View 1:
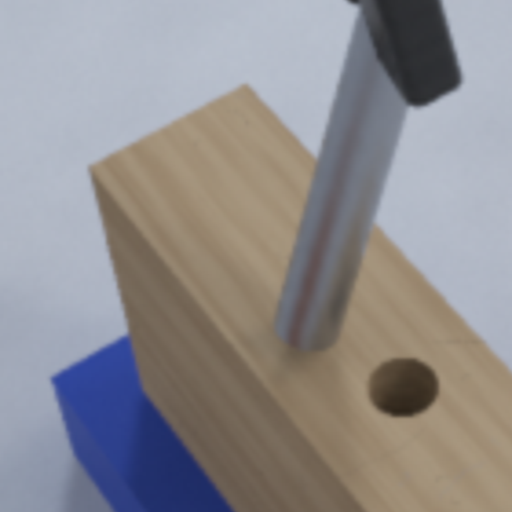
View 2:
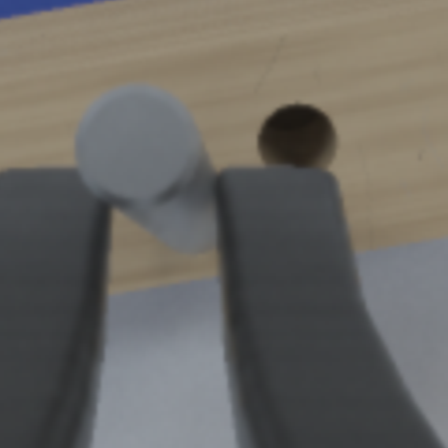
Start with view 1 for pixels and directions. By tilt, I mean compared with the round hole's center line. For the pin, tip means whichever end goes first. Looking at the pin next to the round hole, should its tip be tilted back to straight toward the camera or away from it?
Its tip should be tilted back away from the camera.
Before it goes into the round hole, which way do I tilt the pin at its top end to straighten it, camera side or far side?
Camera side
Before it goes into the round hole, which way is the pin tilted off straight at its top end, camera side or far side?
Far side
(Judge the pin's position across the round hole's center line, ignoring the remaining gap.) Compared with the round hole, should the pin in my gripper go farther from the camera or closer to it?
It should go closer to the camera.
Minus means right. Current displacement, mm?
8.3 mm
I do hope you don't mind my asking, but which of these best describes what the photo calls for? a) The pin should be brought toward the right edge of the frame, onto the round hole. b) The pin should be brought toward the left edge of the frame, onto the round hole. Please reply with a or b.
a
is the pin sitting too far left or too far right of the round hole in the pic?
too far left
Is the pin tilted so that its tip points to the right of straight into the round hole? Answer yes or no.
no
